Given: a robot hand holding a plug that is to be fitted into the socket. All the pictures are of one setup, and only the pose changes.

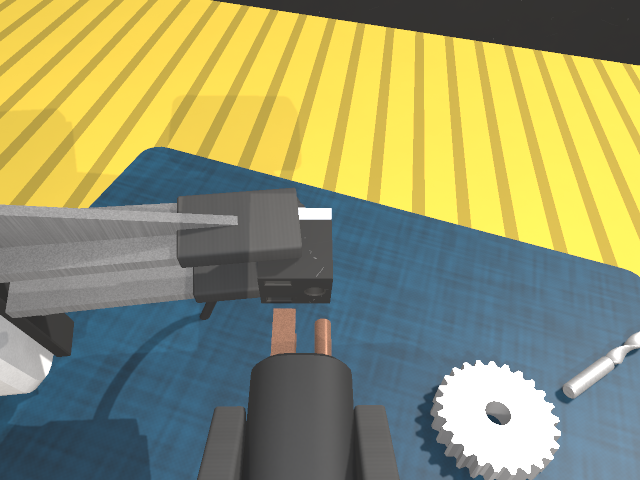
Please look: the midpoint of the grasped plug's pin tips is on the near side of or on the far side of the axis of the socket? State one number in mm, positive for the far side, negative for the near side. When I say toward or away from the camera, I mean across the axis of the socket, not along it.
0.4
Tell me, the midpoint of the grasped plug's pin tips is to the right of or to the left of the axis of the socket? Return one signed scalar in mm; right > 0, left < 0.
2.2
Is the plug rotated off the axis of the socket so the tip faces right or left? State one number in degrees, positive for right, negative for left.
1
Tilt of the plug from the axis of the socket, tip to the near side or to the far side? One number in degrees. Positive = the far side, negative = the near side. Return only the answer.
15
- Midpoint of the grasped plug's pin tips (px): (302, 321)
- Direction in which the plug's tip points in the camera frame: [0.00, -0.73, 0.68]

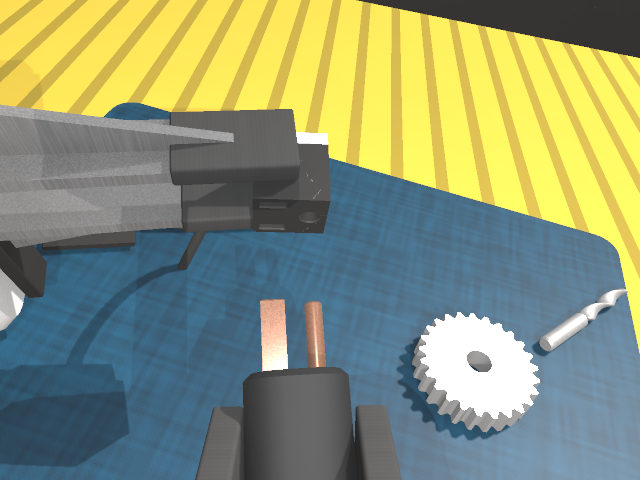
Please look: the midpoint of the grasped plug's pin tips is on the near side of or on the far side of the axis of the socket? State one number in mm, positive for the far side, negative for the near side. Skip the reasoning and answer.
0.0
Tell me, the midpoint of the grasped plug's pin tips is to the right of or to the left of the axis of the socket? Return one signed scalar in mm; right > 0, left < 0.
0.3
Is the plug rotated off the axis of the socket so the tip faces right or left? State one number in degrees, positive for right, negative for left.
-3
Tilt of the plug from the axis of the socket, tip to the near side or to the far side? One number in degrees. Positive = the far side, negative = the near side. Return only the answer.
-9
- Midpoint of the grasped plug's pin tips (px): (291, 303)
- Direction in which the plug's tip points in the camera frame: [-0.07, -0.95, 0.32]

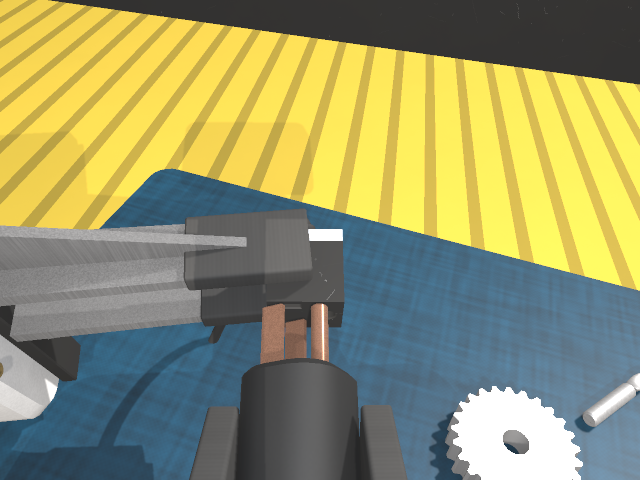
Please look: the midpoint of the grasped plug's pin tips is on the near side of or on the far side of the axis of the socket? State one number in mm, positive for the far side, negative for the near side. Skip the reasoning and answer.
-5.9
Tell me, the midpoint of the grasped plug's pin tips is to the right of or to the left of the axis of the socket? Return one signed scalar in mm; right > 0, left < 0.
-1.4
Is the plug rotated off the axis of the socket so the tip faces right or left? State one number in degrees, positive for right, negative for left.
-1
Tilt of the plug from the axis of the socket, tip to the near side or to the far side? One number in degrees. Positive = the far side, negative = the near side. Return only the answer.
0
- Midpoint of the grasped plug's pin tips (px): (300, 310)
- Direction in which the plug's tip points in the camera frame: [-0.01, -0.87, 0.50]

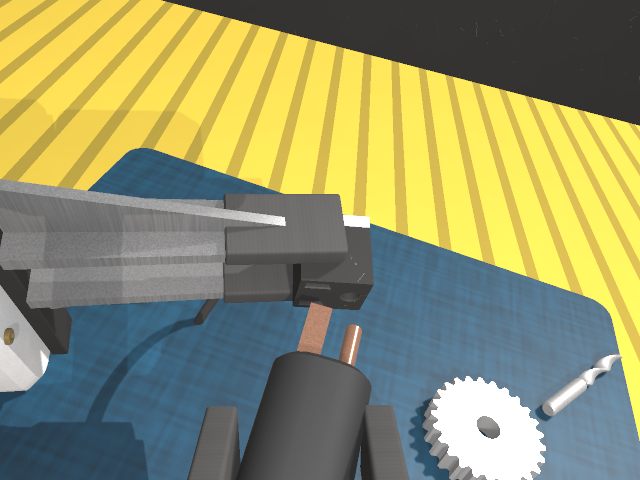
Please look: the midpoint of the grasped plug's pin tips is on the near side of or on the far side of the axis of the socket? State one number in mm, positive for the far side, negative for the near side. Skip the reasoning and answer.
-3.9
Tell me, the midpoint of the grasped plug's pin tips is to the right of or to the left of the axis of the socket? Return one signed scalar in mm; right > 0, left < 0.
0.8
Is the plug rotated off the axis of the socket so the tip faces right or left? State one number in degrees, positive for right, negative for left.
14
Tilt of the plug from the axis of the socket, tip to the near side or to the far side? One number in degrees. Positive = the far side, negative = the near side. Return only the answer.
11
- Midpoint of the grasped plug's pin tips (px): (335, 322)
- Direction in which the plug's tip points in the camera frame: [0.23, -0.74, 0.63]

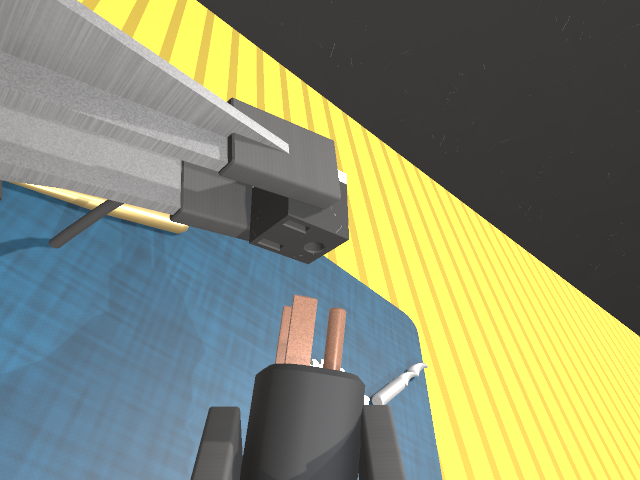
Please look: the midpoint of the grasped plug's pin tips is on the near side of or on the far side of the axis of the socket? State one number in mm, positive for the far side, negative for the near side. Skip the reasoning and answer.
1.5
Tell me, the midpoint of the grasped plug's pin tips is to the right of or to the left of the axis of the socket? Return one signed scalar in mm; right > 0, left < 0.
5.2
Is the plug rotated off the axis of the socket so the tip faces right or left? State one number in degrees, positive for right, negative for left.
7
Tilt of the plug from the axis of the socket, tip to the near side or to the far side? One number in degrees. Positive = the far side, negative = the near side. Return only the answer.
-8
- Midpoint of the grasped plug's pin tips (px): (317, 305)
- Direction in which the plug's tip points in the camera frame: [0.11, -0.92, 0.37]

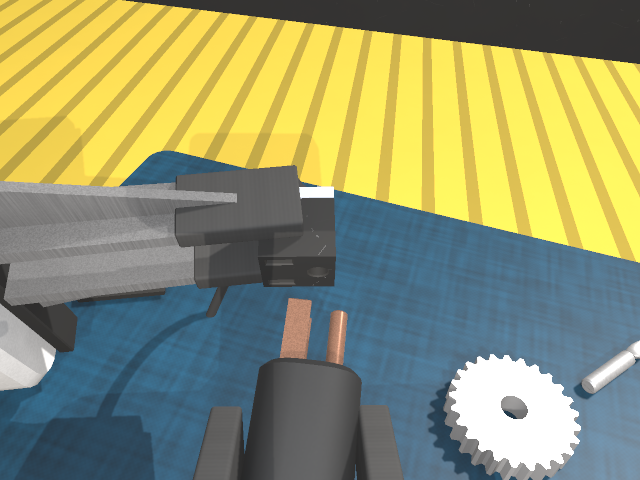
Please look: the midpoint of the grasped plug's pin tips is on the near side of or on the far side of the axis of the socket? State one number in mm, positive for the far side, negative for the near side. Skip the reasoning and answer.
0.3
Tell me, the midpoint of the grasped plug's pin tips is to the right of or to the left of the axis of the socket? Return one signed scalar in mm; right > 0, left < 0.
5.9
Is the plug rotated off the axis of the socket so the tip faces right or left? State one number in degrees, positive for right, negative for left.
7
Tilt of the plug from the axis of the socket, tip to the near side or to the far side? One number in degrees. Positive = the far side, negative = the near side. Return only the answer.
0
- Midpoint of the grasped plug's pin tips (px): (318, 310)
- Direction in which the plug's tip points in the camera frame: [0.11, -0.86, 0.50]

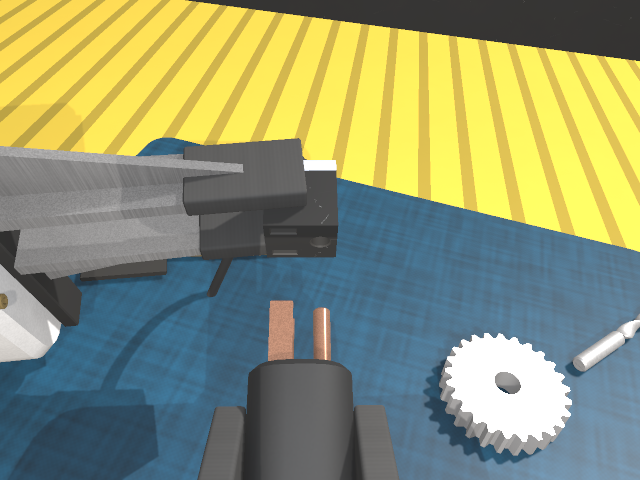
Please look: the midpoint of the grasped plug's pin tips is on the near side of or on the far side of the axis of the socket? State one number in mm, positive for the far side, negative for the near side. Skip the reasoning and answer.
0.0
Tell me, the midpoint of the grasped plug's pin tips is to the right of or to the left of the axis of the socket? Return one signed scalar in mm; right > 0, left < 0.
0.0
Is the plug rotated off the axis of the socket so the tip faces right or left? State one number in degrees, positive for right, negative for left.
0
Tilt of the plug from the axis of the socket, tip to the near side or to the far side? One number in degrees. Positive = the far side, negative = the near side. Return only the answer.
0
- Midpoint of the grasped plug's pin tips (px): (300, 310)
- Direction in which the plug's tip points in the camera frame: [-0.01, -0.87, 0.50]

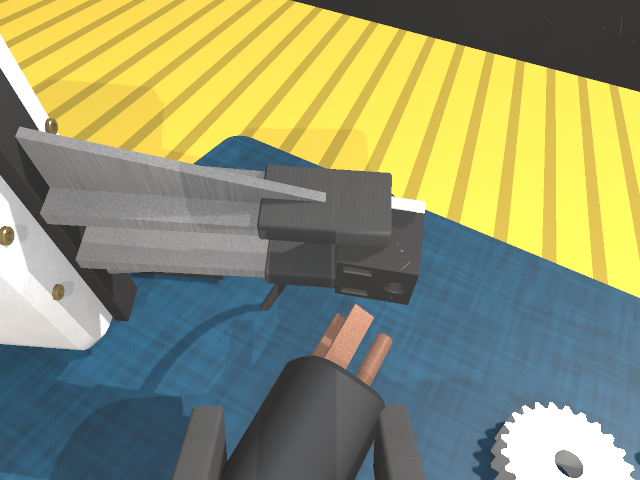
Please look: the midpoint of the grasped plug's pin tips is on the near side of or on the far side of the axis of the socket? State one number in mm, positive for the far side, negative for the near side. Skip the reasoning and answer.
6.5
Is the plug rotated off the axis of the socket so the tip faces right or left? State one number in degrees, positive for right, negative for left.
19
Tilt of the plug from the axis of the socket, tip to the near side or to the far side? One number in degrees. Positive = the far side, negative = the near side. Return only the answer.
1
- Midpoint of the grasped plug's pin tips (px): (369, 325)
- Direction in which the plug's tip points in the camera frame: [0.49, -0.75, 0.45]
